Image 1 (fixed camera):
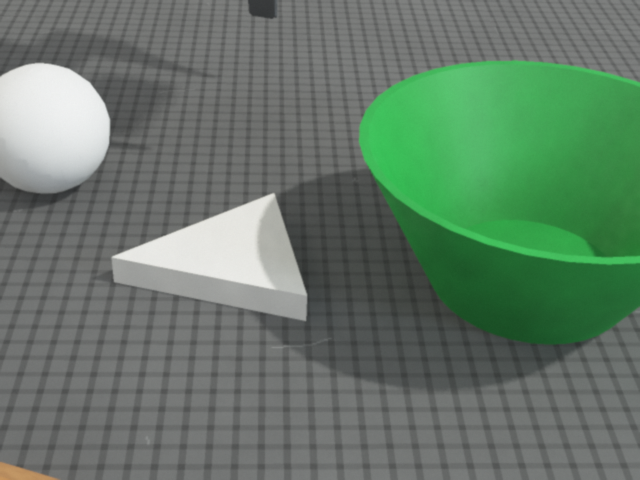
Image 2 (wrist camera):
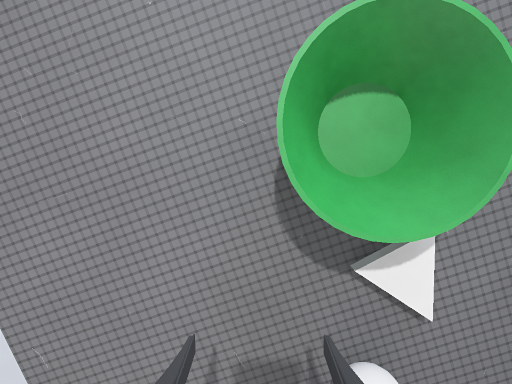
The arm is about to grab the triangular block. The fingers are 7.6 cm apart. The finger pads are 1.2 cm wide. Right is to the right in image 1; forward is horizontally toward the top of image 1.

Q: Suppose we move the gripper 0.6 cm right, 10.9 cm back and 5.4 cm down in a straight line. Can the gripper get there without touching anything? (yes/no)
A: yes
